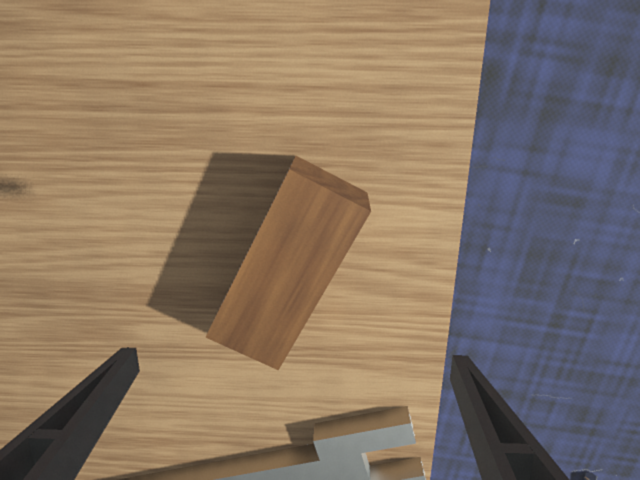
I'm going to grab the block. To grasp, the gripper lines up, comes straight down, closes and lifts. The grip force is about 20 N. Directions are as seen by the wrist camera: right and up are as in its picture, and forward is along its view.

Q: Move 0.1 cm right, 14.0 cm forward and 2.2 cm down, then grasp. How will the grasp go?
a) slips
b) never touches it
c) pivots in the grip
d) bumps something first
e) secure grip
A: d

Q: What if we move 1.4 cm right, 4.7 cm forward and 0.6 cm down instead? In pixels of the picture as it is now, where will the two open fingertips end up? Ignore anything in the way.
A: [234, 342] and [455, 347]
